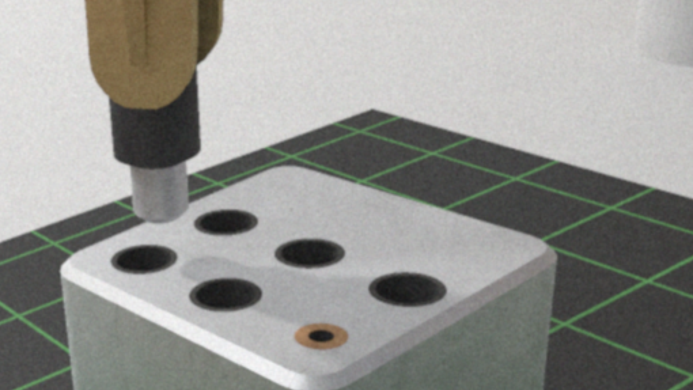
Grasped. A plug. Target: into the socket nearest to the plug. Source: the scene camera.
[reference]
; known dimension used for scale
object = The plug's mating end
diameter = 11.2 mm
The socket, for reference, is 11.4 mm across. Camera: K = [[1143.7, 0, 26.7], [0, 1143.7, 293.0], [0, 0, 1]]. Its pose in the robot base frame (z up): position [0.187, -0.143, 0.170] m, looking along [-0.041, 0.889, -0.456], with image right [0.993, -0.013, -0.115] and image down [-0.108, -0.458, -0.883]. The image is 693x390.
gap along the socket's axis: 9.0 mm
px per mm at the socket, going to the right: 4.9
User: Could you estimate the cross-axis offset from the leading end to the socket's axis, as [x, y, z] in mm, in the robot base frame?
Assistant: [-4.3, -0.8, 0.0]
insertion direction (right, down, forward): [0.11, 0.88, 0.46]
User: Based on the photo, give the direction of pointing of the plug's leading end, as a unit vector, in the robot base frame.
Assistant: [0.00, 0.00, -1.00]
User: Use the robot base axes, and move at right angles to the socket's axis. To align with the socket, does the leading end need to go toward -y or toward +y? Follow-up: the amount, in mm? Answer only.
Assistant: -y, 0.8 mm
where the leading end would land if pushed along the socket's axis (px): (164, 255)
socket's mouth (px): (143, 259)
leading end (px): (161, 215)
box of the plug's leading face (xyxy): [142, 207, 180, 223]
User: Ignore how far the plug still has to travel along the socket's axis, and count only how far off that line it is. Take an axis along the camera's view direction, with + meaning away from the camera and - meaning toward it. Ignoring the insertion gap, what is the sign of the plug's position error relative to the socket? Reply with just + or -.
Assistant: +
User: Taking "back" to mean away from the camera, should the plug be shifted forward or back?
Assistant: forward
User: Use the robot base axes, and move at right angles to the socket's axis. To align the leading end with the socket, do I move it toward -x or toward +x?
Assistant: -x
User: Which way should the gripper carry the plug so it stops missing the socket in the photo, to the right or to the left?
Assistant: It should carry it to the left.
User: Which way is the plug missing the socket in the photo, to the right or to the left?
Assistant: It's missing it to the right.
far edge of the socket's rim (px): (143, 247)
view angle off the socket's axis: 64.0 deg
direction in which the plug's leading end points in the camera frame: [0.12, 0.88, 0.46]
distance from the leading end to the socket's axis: 4.3 mm
